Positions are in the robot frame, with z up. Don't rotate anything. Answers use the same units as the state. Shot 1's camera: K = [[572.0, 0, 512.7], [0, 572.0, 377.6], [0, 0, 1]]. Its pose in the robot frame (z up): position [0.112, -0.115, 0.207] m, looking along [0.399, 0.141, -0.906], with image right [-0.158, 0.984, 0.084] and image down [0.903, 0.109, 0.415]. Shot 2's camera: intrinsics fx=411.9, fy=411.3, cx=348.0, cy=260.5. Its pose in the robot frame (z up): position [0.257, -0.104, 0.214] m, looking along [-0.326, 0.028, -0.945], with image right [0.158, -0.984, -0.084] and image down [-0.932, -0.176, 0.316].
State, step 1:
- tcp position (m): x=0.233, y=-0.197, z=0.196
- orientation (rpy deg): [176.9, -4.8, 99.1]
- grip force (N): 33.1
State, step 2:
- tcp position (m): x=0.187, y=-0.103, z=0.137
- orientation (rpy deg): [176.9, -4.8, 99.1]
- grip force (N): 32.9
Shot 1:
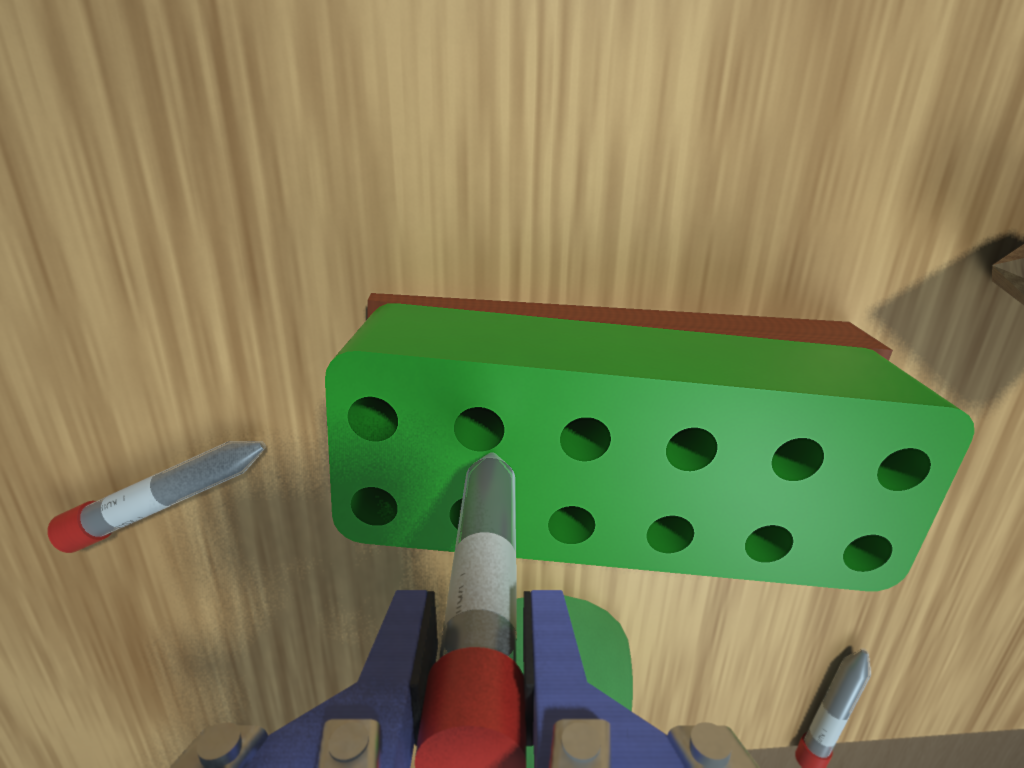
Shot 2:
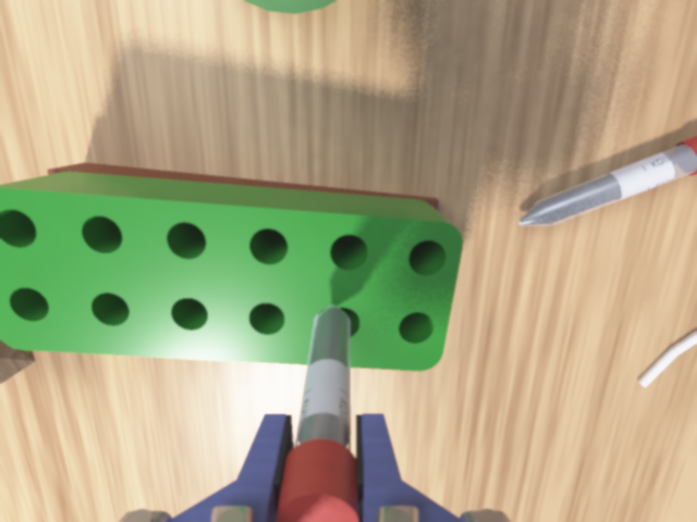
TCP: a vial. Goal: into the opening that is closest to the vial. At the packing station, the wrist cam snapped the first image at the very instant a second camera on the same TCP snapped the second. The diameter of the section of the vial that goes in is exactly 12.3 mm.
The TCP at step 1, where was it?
x=0.233, y=-0.197, z=0.196
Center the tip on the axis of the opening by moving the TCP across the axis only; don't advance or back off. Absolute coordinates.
x=0.180, y=-0.107, z=0.137
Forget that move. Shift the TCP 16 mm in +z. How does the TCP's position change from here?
x=0.000, y=0.000, z=0.016
